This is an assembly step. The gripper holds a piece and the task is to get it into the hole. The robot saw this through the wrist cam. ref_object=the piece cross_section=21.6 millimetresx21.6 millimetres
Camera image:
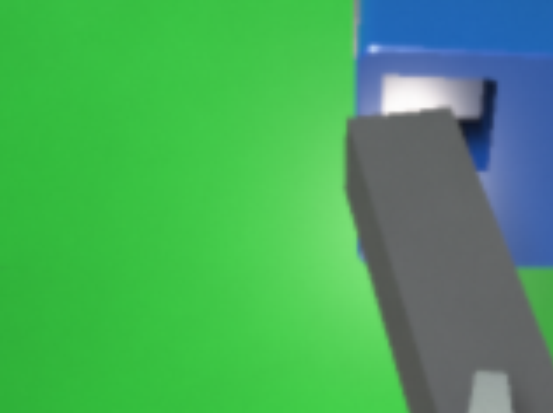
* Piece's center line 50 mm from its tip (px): [464, 347]
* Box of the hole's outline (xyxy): [382, 75, 497, 171]
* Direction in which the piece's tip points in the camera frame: [-0.32, -0.78, 0.53]

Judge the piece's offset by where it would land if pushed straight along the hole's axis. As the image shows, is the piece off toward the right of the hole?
No
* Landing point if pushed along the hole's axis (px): [394, 125]

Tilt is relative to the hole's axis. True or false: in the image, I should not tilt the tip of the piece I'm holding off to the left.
True

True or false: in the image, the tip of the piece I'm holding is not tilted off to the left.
False
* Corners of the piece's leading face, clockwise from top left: [348, 117], [447, 106], [436, 172], [345, 185]
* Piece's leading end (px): [395, 146]

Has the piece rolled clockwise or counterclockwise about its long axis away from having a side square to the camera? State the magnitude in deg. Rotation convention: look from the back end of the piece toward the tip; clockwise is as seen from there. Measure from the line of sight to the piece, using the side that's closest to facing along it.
Clockwise, 17°
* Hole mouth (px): [438, 126]
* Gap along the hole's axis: 8.3 mm
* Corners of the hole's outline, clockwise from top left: [383, 75], [497, 79], [488, 171], [382, 169]

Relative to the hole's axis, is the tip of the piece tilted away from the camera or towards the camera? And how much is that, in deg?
Towards, 15°

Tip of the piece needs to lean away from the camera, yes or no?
Yes
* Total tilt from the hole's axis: 20°
